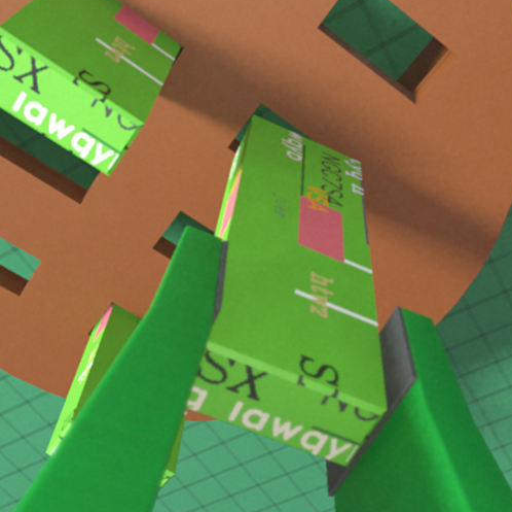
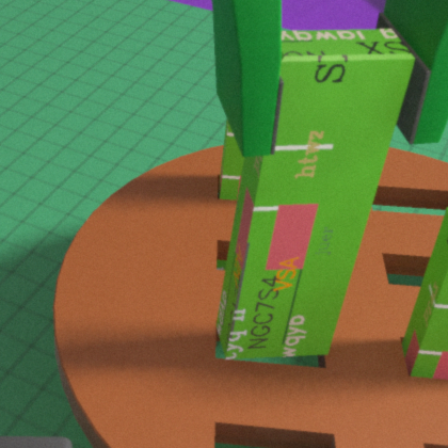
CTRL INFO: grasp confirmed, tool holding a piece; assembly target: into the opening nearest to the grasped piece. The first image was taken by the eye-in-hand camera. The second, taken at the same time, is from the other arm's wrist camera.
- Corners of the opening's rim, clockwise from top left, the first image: [261, 102], [357, 172], [322, 212], [227, 147]
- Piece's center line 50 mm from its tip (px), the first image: [287, 290]
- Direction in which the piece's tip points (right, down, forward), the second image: [-0.02, 0.78, 0.62]
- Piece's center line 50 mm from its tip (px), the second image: [310, 166]
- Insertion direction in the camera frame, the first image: [0.02, -0.55, 0.84]
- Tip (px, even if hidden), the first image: [296, 159]
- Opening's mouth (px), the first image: [293, 159]
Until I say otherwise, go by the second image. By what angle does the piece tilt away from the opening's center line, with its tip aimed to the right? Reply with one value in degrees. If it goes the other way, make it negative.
-1.5
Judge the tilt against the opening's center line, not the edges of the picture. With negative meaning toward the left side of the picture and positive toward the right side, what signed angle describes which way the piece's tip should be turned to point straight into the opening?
+1.5°
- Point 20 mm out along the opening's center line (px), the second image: [281, 281]
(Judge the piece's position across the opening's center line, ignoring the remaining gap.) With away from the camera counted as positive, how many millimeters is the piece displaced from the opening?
-1.2 mm
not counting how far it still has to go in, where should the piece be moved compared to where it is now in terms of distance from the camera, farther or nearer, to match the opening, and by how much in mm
farther, 1.2 mm
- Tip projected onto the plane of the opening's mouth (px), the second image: [269, 347]
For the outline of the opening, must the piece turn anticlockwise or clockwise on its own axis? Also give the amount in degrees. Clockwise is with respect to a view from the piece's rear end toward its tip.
Clockwise, 12.2°
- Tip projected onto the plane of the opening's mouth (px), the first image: [296, 155]
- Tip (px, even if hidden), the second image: [270, 341]
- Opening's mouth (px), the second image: [269, 343]
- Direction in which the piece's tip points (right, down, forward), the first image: [0.05, -0.54, 0.84]
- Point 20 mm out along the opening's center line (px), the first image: [292, 203]
